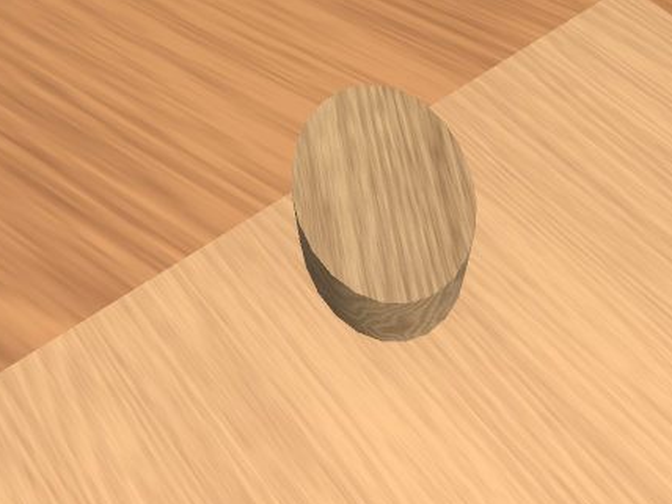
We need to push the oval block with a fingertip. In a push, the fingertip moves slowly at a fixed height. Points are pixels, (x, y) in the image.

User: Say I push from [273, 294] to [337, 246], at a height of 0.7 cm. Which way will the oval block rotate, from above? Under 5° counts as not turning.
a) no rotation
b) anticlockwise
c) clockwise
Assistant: a
